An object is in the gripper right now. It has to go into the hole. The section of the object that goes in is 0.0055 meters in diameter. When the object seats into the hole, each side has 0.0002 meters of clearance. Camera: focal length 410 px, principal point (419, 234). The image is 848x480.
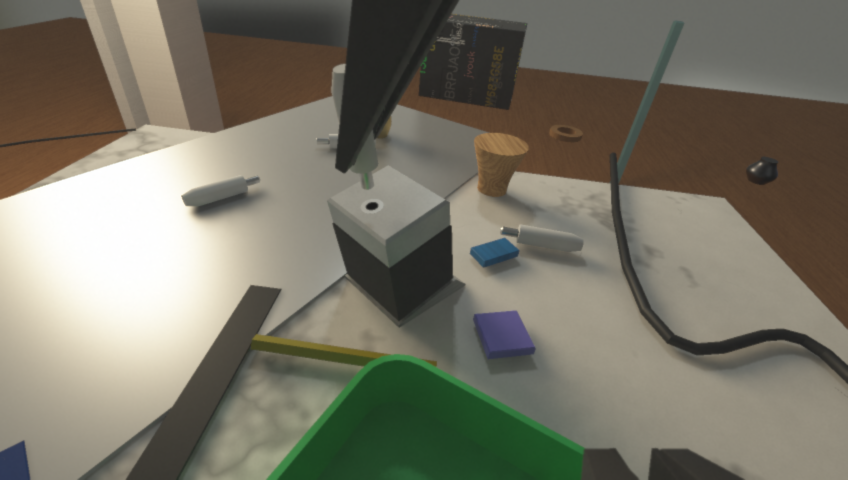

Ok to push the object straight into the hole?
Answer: Yes. It's lined up and straight, so guide it straight in.

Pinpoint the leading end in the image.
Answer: (368, 187)

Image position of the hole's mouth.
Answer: (372, 206)

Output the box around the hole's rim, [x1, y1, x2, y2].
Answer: [365, 201, 378, 210]

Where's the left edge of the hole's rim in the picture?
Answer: (365, 207)

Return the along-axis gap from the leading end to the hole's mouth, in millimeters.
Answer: 10

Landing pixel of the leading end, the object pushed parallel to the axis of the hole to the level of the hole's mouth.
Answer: (371, 206)
